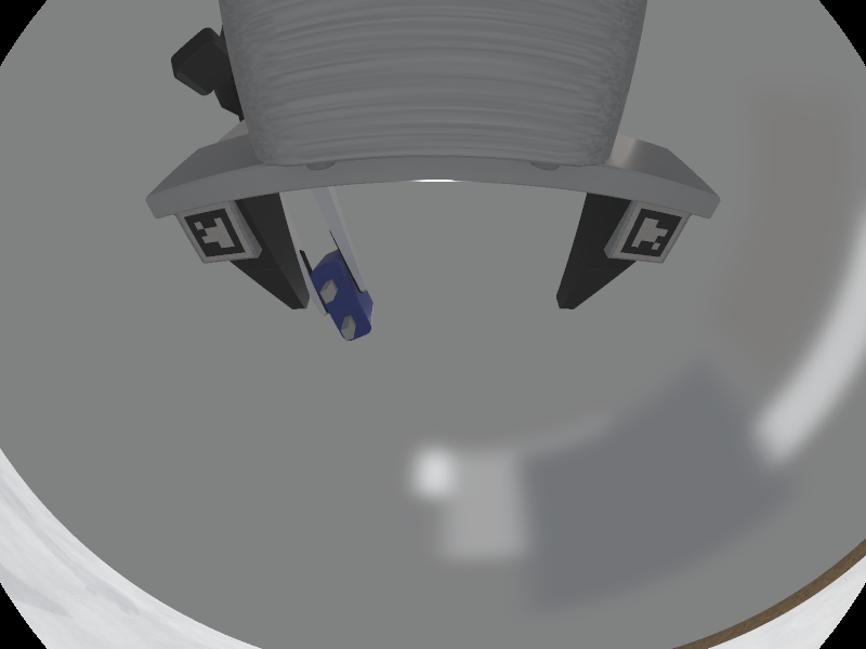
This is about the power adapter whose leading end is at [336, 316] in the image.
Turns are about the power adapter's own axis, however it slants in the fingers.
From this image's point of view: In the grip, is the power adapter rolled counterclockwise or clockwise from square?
Clockwise
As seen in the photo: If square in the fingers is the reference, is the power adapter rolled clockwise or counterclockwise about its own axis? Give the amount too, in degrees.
8 degrees clockwise
